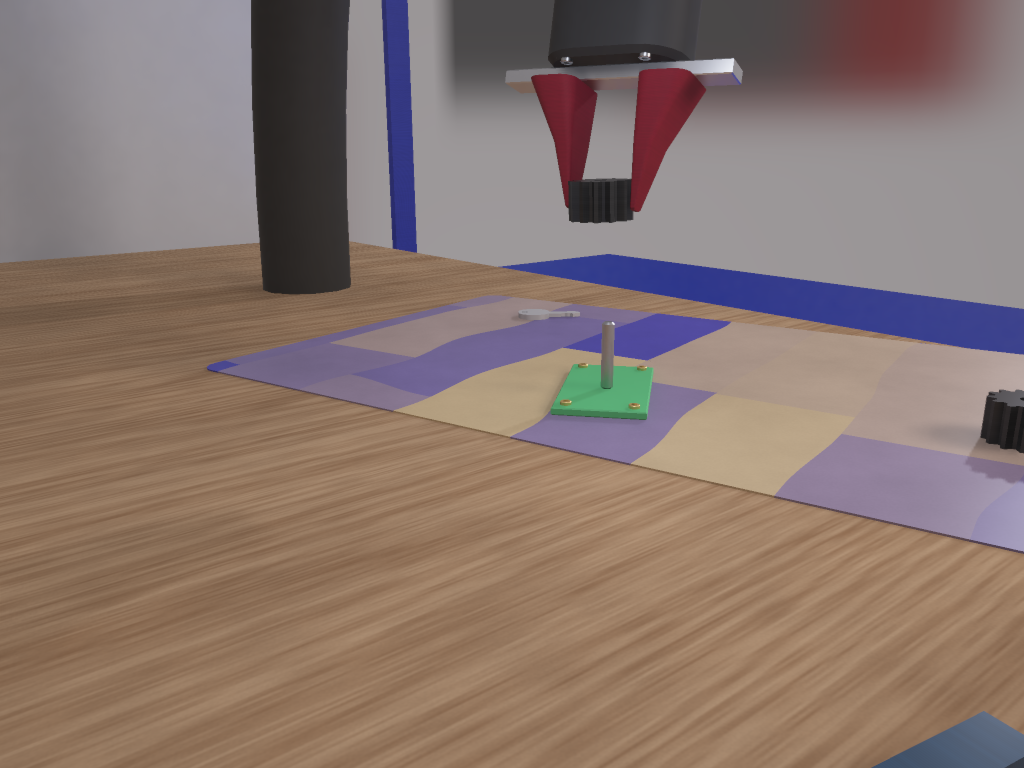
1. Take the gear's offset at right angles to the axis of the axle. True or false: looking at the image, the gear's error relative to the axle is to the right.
False
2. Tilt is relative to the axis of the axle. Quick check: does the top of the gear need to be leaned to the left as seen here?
No.
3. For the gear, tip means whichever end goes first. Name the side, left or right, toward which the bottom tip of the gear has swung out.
right
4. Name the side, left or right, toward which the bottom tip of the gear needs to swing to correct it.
left
